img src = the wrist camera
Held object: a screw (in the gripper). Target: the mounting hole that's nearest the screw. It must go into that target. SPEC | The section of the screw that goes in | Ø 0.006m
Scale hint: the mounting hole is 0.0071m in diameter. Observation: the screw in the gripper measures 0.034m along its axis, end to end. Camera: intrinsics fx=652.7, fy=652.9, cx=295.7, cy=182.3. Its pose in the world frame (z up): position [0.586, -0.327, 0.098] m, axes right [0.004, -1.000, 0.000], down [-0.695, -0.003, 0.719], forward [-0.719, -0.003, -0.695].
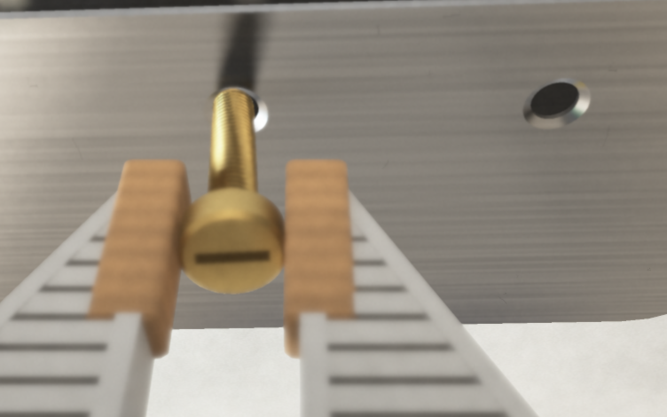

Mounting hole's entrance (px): [235, 112]
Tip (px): [233, 105]
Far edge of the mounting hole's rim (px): [233, 130]
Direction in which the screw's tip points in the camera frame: [-0.08, -0.56, 0.82]
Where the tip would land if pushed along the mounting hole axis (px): [234, 99]
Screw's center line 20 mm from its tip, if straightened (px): [222, 207]

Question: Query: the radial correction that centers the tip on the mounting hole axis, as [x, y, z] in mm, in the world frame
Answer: [-2.7, 0.0, 0.0]

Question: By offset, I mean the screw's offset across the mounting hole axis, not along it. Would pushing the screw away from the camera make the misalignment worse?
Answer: No

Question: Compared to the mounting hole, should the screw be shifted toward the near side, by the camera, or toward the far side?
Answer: Toward the far side, 3 mm.

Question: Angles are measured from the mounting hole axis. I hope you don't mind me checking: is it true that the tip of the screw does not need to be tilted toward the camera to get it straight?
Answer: No

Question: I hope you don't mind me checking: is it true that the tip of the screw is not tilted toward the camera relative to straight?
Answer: Yes

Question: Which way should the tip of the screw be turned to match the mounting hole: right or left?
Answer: Right

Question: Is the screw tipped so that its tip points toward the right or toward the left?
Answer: Its tip points toward the left.

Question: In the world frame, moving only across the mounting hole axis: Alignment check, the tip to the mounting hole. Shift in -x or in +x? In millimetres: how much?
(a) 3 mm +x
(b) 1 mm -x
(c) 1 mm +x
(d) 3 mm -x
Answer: d

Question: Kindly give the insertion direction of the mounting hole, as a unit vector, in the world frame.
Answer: [0.00, 0.00, -1.00]
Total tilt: 12°
